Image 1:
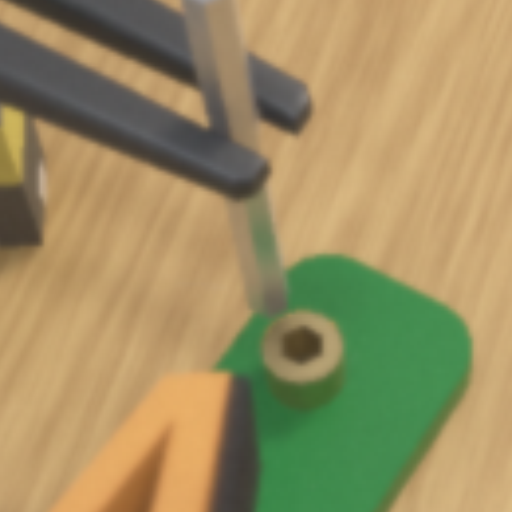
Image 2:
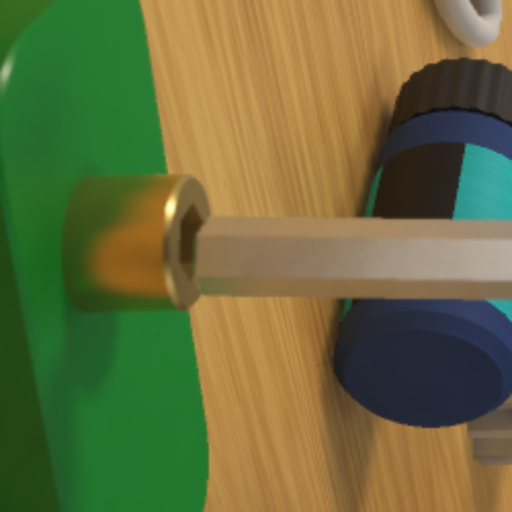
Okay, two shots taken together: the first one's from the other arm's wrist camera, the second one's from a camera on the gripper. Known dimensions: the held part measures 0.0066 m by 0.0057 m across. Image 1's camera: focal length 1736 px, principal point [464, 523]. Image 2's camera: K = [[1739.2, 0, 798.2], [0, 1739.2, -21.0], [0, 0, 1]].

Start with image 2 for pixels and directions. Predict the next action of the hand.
Swing the held part's back end 2° toward the top of the picture, pivoting on its leading end. Shift the held part 1.2 mm toward the top of the picture and 7.2 mm away from the viewer. Then slide it straight in.
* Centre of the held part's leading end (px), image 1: [269, 300]
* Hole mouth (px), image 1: [302, 345]
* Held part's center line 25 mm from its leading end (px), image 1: [250, 206]
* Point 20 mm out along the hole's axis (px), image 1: [292, 269]
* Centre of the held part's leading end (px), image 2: [202, 255]
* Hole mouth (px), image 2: [191, 241]
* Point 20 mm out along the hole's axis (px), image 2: [420, 237]
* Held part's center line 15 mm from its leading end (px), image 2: [383, 258]
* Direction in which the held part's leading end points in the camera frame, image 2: [-1.00, -0.02, -0.04]
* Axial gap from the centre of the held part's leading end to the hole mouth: 3.3 mm
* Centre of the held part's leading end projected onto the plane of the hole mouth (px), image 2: [161, 256]
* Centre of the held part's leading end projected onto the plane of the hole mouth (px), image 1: [270, 312]
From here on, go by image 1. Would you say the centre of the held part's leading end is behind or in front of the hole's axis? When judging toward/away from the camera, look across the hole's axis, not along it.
Behind
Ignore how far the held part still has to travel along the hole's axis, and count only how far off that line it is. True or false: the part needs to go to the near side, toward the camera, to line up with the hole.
True
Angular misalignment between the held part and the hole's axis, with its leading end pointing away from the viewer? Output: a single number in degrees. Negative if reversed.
3
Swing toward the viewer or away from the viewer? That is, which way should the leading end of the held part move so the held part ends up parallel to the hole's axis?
Toward
